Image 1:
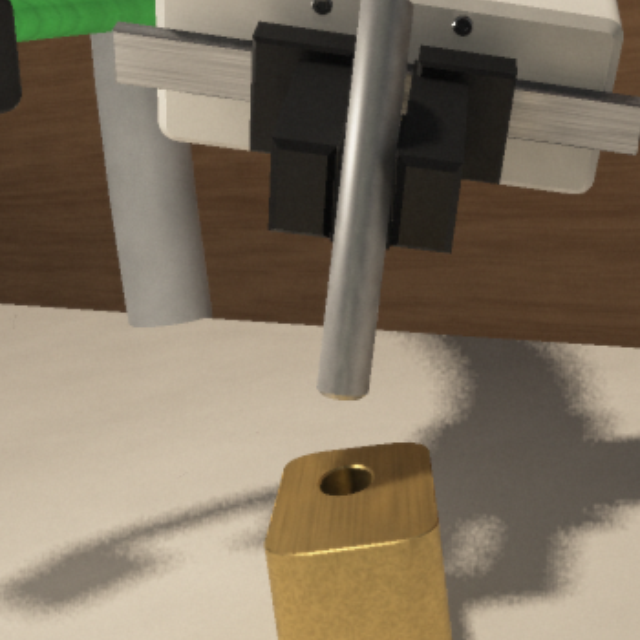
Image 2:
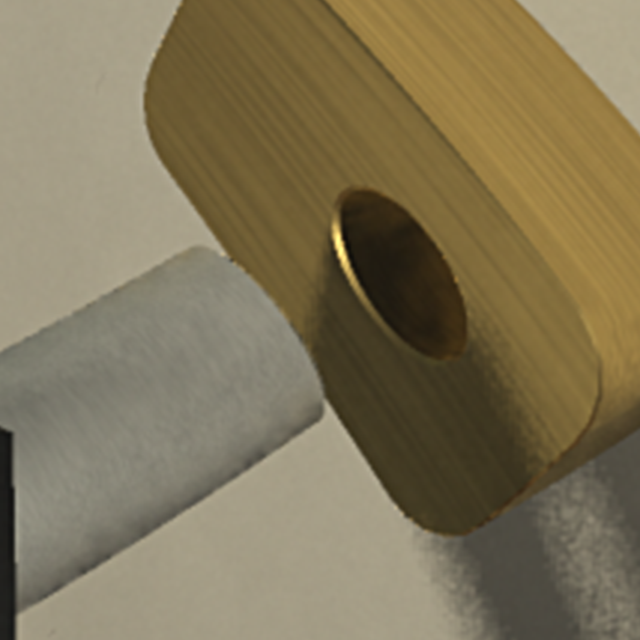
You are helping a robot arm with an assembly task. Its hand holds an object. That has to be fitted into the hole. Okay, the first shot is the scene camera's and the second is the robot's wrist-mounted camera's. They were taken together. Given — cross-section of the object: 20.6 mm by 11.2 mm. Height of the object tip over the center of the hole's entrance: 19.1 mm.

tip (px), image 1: x=342, y=395
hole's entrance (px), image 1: x=346, y=479
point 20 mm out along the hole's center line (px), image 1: x=334, y=392
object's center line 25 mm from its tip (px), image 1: x=355, y=281
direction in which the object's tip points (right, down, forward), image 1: [-0.12, 0.99, 0.06]
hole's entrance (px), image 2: x=398, y=274
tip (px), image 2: x=262, y=327
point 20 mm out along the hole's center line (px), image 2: x=262, y=318
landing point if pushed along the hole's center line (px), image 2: x=391, y=284
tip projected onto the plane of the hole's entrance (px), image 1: x=352, y=478

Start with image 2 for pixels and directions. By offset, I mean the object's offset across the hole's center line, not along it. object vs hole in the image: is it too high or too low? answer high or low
low

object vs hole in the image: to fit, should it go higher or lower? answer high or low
high

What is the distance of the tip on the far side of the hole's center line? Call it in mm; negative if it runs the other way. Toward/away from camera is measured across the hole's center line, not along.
1.3

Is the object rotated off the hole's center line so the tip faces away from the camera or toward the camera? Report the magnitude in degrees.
9.0 degrees toward

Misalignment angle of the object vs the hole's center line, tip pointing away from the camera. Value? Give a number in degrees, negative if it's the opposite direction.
-9.0

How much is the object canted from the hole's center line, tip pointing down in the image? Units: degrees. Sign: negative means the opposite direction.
-12.2

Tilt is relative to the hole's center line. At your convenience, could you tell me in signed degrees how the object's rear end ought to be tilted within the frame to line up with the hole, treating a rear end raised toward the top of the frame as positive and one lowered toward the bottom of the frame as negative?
+12.2°
